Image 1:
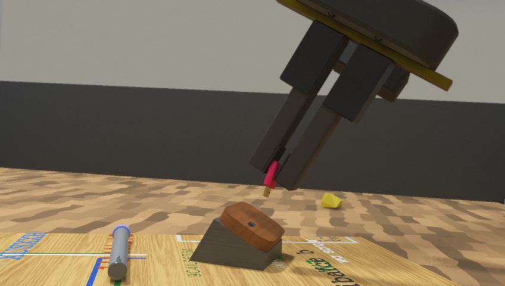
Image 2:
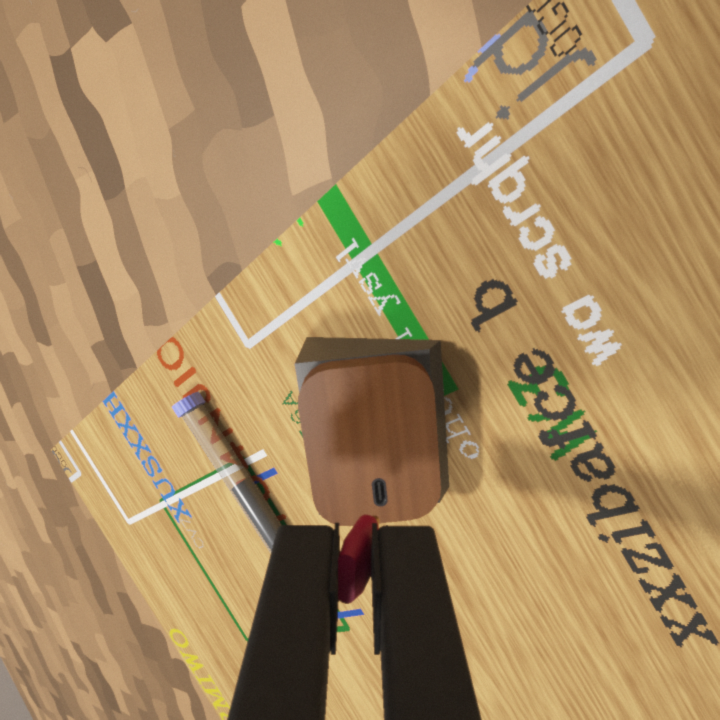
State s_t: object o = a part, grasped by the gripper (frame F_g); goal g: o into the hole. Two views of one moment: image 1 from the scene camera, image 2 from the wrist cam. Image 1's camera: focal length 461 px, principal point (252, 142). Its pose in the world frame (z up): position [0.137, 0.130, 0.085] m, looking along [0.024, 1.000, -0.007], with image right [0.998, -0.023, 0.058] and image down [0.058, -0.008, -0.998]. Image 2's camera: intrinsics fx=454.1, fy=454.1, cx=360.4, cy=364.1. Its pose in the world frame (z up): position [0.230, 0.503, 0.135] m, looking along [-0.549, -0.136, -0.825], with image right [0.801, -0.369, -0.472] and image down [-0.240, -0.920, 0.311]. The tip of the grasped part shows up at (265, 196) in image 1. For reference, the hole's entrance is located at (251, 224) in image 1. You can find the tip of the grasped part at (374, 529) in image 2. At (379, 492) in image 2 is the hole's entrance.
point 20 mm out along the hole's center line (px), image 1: (266, 199)
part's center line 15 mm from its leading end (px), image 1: (272, 176)
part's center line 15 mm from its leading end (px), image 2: (358, 557)
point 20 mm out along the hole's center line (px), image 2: (383, 534)
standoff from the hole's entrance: 20.9 mm
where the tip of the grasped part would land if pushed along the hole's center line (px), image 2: (372, 486)
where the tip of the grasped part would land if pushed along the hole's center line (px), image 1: (249, 222)
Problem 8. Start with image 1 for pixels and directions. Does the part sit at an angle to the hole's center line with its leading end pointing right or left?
right
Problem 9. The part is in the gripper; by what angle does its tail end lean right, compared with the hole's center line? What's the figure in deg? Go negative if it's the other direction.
-13
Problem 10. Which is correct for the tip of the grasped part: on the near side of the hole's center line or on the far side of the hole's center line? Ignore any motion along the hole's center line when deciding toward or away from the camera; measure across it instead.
far side
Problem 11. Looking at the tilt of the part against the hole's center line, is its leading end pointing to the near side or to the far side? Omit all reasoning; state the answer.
near side
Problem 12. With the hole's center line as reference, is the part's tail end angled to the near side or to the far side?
far side
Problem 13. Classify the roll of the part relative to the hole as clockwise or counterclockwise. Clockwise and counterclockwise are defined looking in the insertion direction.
clockwise
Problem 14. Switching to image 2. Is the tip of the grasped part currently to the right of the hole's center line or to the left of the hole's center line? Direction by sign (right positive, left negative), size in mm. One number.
-2.2
